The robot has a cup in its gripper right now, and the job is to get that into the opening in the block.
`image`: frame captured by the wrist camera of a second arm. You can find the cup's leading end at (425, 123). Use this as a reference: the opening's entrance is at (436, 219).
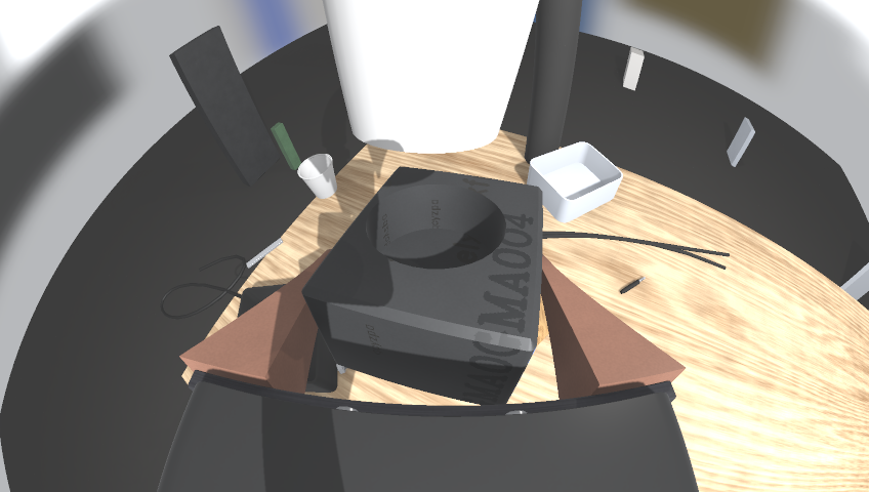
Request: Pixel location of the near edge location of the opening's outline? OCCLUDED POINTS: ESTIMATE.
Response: (437, 269)
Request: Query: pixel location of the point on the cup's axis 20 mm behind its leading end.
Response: (427, 53)
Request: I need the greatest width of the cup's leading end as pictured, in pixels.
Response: 146
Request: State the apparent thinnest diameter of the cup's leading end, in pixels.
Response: 48
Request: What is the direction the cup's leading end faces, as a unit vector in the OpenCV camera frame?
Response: [-0.04, 0.75, 0.66]
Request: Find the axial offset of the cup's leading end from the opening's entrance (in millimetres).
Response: 34.9
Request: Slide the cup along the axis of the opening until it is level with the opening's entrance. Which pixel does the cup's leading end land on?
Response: (426, 224)
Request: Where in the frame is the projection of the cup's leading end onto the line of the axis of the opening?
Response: (436, 120)
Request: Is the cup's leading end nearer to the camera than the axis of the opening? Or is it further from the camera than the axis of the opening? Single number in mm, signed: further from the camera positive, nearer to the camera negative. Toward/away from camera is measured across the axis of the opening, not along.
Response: -2.9
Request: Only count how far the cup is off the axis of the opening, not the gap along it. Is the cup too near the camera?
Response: Yes
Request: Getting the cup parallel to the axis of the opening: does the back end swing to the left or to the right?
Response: left
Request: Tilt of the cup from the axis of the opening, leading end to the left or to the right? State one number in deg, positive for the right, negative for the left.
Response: -2
